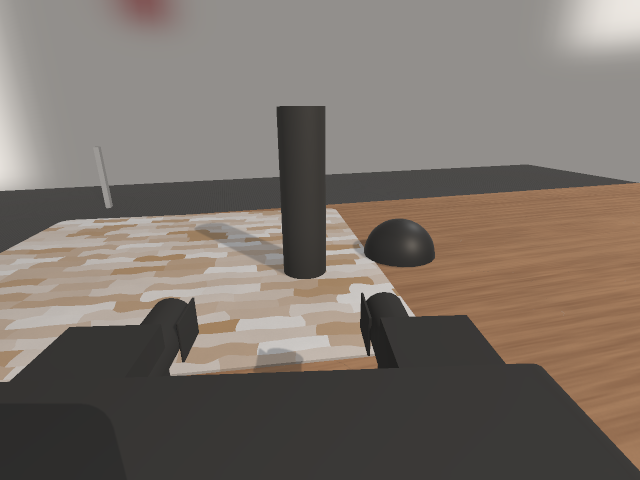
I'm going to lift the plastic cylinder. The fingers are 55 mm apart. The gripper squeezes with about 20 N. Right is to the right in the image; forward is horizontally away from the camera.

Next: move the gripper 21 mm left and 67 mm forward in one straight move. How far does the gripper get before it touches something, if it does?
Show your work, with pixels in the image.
Path of the gripper's tip: (279, 312) to (252, 244)
Height above the table: 47 mm to 47 mm
Nothing is in the way.
Answer: All the way

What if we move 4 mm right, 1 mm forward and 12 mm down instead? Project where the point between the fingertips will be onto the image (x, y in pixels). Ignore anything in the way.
(291, 342)

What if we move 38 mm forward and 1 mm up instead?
(288, 265)

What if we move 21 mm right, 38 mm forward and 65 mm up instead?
(338, 109)

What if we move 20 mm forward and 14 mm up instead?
(283, 251)

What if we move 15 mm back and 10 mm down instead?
(275, 365)

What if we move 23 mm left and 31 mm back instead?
(177, 377)

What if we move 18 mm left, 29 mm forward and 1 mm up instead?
(241, 273)
